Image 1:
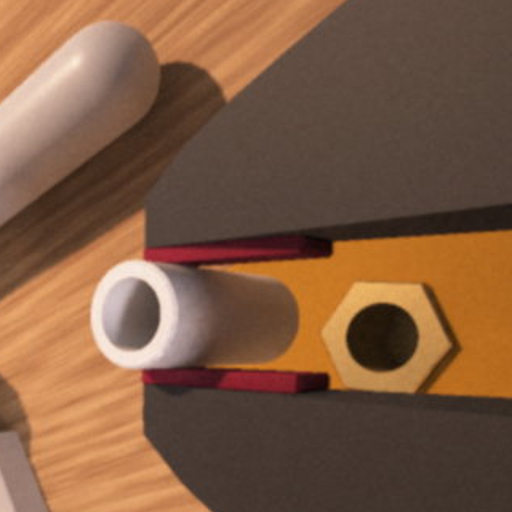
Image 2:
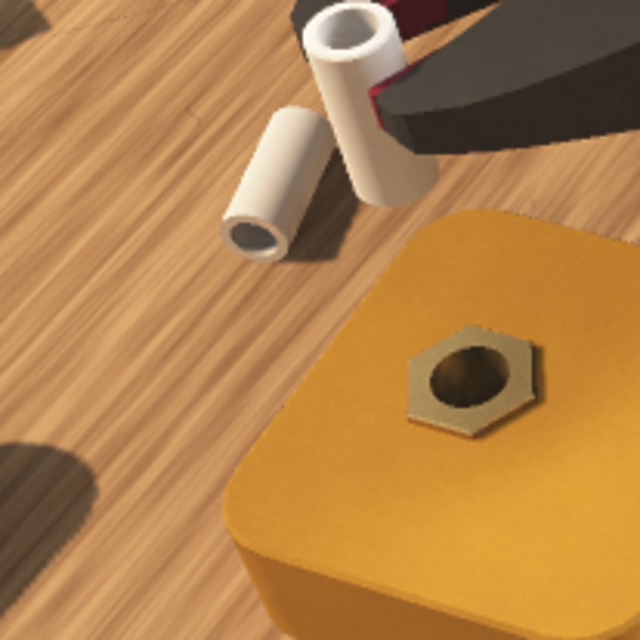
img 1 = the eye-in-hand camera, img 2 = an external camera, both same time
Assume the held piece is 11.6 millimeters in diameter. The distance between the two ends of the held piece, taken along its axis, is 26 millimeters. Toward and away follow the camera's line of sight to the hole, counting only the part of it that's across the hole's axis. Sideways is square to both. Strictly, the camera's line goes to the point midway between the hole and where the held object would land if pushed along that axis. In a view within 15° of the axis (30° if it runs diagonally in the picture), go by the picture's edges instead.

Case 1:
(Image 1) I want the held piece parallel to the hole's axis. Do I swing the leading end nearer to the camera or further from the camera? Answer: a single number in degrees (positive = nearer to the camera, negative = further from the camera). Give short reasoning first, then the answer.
Leading end at (257, 319)
20 mm back along its center line: (165, 316)
If it were straight, that would be at (165, 317)
The difference has a component of 0.2 px nearer to the camera
At about 7.4 px/mm, that's 0.2 / 7.4 = 0.0 mm
Its rear end leans asin(0.0 / 20) = 0° that way
=> 0
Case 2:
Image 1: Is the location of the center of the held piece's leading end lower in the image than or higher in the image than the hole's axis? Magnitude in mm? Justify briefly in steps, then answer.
Leading end at (257, 319), hole at (381, 337)
Gap along the axis ≈ 40.2 mm
Pushed straight in, it lands at (380, 323)
Its miss has a component of 14.2 px toward the top of the picture
Scale that way ≈ 6.01 px/mm
Offset = 14.2 / 6.01 = 2.4 mm
=> Higher, 2.4 mm
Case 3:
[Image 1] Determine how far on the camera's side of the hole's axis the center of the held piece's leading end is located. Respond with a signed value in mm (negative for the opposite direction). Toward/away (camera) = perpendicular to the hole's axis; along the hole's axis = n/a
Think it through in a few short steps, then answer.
Image 1: leading end at (257, 319), hole at (381, 337)
Image 2: leading end at (396, 176), hole at (470, 376)
Let g be the gap along the axis, d the offset away from image 1's camera, and s the offset downward in image 1
s ≈ -2.4 mm
In image 1 it looks 14.5 mm out along the axis: 0.36 g + 0.93 d + 0.02 s = 14.5
In image 2 it looks 28.7 mm out along the axis: 0.68 g - 0.27 d - 0.69 s = 28.7
Solving: g = 39.9 mm, d = 0.2 mm
=> -0.2
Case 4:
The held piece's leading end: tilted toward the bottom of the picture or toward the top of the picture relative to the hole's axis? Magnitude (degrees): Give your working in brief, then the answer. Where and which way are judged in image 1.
Leading end at (257, 319)
20 mm back along its center line: (165, 316)
If it were straight, that would be at (165, 317)
The difference has a component of 1.2 px toward the top of the picture
At about 8.96 px/mm, that's 1.2 / 8.96 = 0.1 mm
Its rear end leans asin(0.1 / 20) = 0° that way
=> 0 deg
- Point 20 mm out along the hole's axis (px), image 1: (327, 337)
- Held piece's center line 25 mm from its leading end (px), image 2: (350, 37)
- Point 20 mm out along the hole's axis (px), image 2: (440, 285)
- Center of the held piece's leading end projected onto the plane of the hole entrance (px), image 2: (460, 368)
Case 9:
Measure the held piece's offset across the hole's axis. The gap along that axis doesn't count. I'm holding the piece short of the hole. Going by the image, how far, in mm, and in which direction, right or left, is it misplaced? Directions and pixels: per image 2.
1.0 mm, left
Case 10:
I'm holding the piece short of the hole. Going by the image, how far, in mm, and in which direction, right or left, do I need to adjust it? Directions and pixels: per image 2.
1.0 mm, right
